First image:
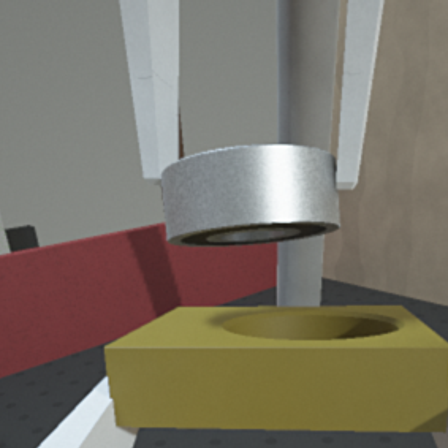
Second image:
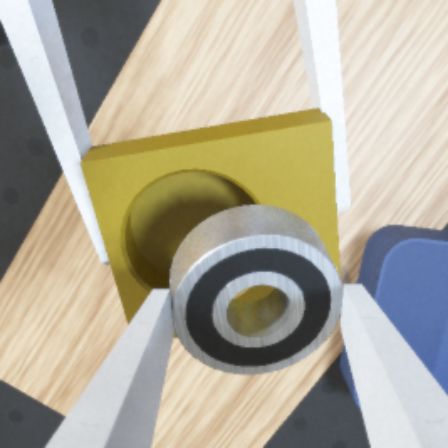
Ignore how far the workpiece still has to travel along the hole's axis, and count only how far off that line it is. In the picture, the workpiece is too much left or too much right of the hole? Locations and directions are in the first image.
Too much left
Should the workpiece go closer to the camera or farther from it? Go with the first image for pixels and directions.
Closer
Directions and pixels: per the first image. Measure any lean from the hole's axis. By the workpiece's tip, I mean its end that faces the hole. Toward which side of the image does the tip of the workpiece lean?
Right
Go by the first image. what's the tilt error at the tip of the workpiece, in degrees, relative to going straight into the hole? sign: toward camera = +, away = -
+7°
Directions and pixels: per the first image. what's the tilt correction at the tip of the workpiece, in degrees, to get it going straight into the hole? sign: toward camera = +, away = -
-7°
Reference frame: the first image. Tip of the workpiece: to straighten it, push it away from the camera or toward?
Away
